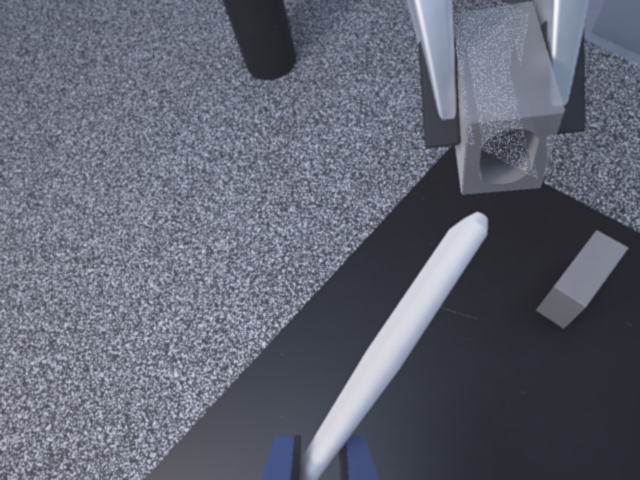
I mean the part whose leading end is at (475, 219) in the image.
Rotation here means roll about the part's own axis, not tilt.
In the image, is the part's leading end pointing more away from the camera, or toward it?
away

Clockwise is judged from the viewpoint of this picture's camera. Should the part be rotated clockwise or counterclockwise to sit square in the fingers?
counterclockwise

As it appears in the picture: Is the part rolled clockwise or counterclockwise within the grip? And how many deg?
clockwise, 12.8°
